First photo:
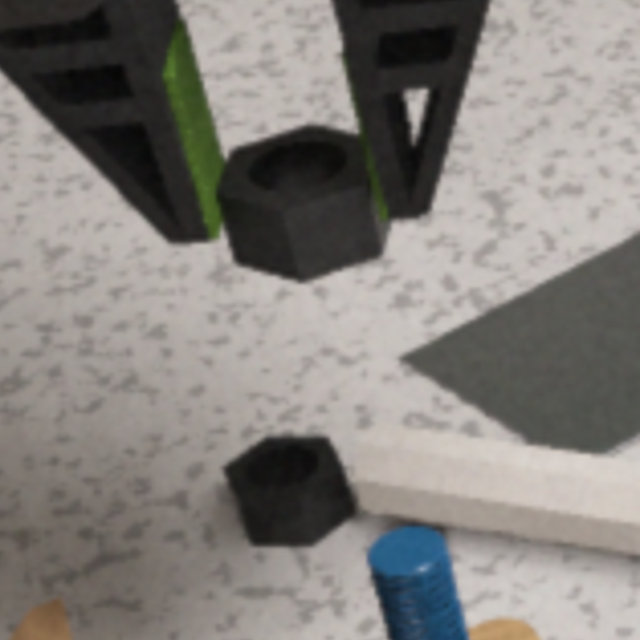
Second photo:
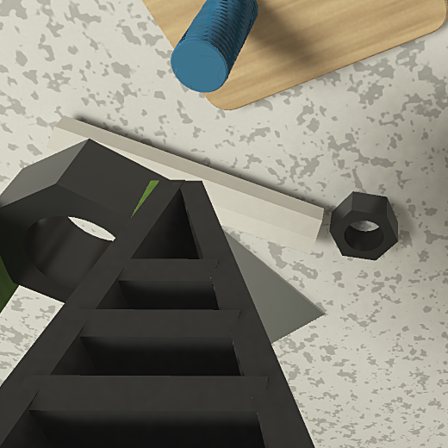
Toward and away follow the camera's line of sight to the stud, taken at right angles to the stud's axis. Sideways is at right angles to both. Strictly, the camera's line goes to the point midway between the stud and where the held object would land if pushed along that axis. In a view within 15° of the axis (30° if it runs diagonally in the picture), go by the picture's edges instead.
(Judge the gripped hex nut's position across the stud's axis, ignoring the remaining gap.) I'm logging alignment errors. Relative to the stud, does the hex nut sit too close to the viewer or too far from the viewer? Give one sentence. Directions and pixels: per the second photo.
It sits too close to the viewer.
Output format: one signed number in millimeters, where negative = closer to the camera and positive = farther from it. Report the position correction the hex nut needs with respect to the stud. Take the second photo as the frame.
3
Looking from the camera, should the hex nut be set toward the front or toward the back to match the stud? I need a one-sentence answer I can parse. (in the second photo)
It should be set toward the back.
